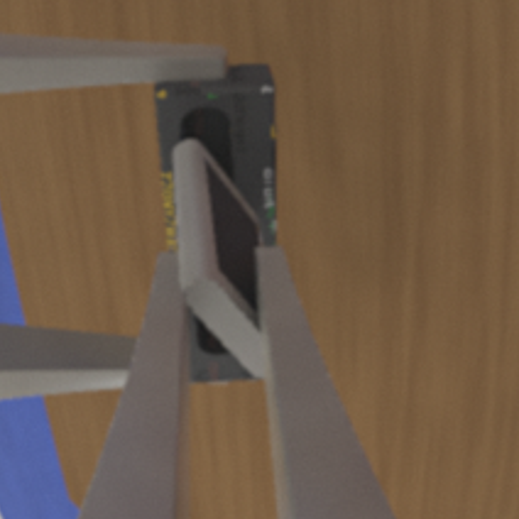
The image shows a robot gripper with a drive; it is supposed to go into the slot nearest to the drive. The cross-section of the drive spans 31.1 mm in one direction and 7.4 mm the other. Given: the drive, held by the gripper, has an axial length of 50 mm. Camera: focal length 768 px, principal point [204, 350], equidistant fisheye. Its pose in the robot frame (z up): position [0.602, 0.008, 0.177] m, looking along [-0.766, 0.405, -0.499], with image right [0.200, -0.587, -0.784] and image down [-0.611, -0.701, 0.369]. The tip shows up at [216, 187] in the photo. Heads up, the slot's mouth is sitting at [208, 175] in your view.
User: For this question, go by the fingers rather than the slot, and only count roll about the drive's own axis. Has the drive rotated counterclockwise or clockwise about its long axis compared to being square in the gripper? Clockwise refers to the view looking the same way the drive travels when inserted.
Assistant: counterclockwise
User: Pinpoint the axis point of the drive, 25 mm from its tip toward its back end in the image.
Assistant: [225, 250]
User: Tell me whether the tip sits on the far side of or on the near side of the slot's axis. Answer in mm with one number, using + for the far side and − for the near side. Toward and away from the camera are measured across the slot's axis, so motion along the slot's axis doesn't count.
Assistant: 2.2
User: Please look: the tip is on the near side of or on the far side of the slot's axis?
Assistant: far side
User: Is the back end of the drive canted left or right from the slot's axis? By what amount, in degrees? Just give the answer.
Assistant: right, 3°
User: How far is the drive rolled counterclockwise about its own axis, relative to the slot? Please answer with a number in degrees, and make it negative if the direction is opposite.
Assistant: 30
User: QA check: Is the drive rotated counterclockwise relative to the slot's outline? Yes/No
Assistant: Yes
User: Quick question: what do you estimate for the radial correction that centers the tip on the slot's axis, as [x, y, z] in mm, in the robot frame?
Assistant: [1.7, 1.7, 1.5]
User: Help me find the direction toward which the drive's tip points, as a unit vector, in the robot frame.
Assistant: [-0.11, 0.82, -0.56]
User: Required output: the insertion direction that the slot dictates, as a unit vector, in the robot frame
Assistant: [-0.23, 0.76, -0.61]
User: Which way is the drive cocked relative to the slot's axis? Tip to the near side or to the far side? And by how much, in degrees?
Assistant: near side, 8°
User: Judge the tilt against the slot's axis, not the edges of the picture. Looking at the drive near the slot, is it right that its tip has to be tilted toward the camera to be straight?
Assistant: No
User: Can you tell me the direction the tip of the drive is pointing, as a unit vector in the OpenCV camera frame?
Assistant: [-0.06, -0.72, 0.70]
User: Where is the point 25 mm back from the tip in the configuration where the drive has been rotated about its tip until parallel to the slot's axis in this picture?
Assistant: [219, 238]
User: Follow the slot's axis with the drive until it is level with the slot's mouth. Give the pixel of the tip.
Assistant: [216, 183]
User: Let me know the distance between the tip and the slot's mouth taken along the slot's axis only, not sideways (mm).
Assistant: 2.3 mm
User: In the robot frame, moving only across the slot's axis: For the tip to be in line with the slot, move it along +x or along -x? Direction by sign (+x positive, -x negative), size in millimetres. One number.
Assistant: 1.7
